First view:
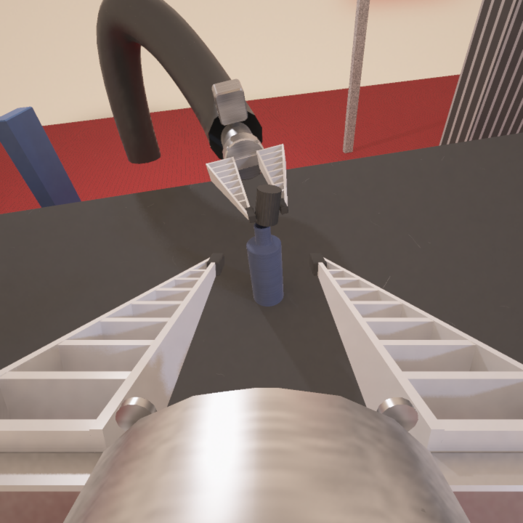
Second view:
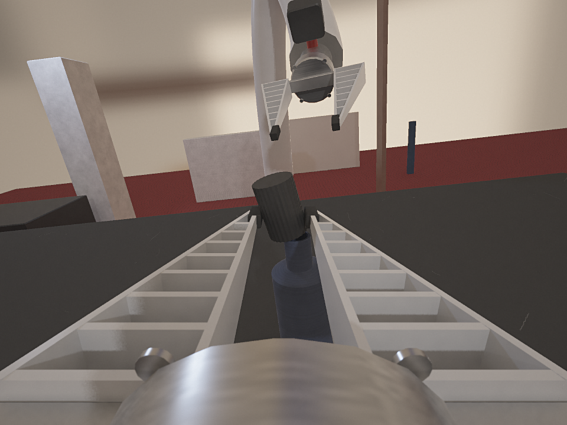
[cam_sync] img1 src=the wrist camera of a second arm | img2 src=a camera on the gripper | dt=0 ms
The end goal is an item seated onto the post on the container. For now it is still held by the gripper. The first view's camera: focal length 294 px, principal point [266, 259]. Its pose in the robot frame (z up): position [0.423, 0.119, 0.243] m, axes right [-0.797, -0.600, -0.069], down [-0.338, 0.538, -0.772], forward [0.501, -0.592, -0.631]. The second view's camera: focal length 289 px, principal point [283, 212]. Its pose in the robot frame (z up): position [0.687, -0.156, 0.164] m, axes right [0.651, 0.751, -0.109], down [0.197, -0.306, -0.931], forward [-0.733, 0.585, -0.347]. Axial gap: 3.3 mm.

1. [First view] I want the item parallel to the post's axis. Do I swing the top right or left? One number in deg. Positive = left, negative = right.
9.4

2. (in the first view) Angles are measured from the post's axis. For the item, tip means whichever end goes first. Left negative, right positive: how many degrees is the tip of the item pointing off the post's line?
-9.4°

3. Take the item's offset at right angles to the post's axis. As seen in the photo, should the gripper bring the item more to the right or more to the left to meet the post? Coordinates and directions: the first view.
It should bring it more to the left.

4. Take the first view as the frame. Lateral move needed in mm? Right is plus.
-4.3 mm

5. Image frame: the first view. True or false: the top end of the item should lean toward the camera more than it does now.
True

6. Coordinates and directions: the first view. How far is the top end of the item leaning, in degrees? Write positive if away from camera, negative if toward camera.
+5.3°

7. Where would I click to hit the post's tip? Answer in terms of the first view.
[261, 224]

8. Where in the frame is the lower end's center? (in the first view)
[266, 221]

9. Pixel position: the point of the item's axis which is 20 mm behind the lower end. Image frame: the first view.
[268, 200]

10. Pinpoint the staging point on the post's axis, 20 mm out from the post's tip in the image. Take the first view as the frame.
[260, 205]

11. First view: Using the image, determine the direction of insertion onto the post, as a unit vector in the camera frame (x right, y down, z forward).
[0.07, 0.77, 0.63]

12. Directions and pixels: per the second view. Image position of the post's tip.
[296, 235]

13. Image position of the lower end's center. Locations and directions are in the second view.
[288, 231]

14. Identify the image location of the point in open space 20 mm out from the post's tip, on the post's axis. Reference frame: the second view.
[293, 202]

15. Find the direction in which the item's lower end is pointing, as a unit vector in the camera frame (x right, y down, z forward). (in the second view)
[0.28, 0.87, 0.40]

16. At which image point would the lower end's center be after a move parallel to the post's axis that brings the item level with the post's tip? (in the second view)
[289, 236]

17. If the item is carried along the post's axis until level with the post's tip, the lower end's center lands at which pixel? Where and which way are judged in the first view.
[266, 224]
